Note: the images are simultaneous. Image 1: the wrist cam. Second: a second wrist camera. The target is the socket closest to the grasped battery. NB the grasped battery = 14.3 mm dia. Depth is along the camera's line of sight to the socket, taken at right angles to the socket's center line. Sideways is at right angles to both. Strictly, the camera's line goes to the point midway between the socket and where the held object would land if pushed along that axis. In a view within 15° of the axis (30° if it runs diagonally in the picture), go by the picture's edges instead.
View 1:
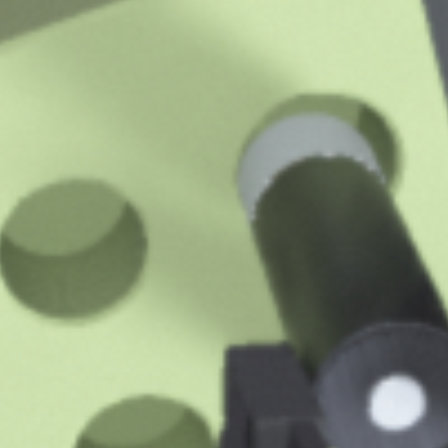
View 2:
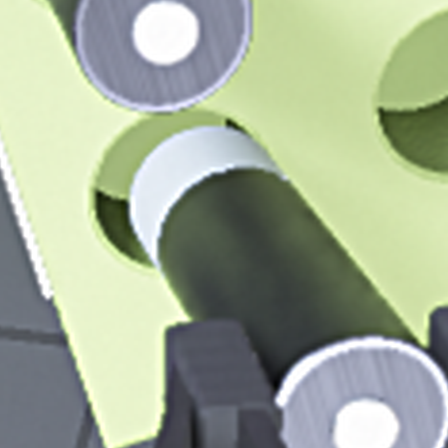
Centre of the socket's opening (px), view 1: [320, 170]
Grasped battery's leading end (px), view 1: [305, 175]
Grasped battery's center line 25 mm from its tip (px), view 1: [344, 274]
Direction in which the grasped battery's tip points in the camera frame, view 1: [0.05, -0.50, 0.87]
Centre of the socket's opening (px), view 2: [181, 193]
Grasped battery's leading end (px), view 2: [203, 196]
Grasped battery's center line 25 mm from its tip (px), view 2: [273, 297]
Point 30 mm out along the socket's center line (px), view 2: [250, 323]
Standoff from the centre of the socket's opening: 0.0013 m
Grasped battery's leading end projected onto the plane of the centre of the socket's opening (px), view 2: [200, 191]
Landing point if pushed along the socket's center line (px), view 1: [302, 171]

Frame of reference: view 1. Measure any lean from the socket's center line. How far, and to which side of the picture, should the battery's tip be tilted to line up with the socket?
2.5° to the left

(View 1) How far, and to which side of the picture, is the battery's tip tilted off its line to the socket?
2.5° to the right
